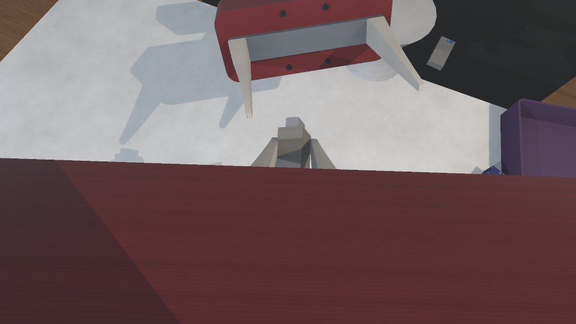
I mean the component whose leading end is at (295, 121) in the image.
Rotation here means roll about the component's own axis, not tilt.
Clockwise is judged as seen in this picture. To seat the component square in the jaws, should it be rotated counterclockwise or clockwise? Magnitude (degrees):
clockwise, 18 deg
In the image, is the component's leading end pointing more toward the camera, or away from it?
away
